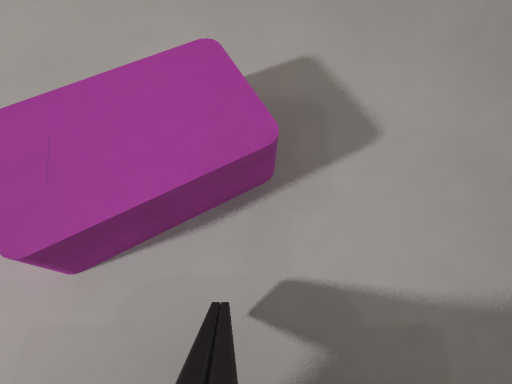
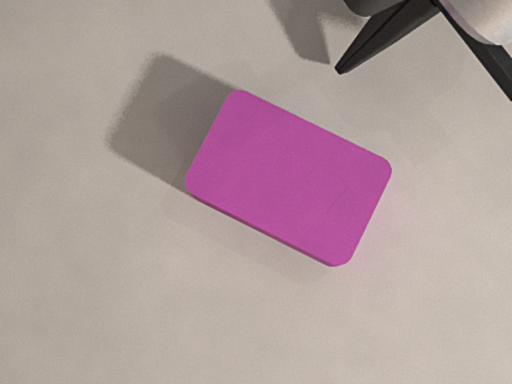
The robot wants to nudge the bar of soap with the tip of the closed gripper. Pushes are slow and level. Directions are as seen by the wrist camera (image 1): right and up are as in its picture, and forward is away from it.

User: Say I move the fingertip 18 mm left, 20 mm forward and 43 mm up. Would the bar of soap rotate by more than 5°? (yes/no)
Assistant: yes

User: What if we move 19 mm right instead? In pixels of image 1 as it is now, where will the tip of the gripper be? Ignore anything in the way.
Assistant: (288, 312)

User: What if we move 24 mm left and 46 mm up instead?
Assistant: (138, 153)

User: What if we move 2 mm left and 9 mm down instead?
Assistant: (213, 343)

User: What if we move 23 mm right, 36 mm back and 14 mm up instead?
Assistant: (336, 323)
